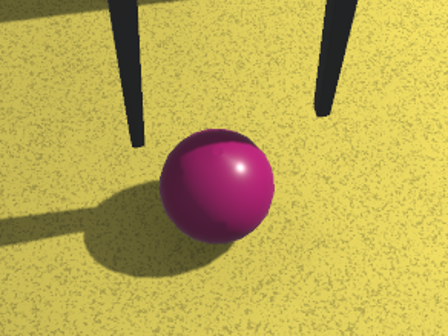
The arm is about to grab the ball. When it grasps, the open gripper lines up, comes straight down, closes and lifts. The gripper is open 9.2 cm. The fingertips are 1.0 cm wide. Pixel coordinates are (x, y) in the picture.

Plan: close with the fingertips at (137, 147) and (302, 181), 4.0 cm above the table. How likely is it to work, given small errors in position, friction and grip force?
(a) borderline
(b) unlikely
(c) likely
a
